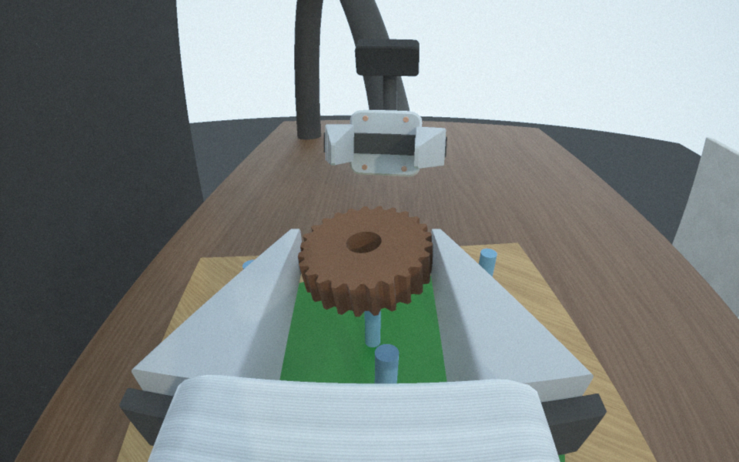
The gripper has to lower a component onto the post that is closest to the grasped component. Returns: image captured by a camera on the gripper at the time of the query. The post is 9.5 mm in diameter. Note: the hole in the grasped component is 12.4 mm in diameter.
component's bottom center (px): (367, 268)
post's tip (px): (386, 352)
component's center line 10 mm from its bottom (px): (364, 246)
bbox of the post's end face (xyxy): [374, 344, 398, 361]
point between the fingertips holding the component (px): (365, 245)
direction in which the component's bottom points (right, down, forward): [0.11, 0.82, 0.57]
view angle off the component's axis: 50°
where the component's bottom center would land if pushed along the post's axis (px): (368, 331)
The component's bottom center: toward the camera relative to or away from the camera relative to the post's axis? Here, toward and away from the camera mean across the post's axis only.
away
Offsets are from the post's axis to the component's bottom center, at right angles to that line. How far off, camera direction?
12.0 mm too far from the camera.
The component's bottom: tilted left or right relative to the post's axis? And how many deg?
right, 6°
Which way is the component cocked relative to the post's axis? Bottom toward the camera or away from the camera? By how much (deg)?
away, 5°
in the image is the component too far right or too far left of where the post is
too far left
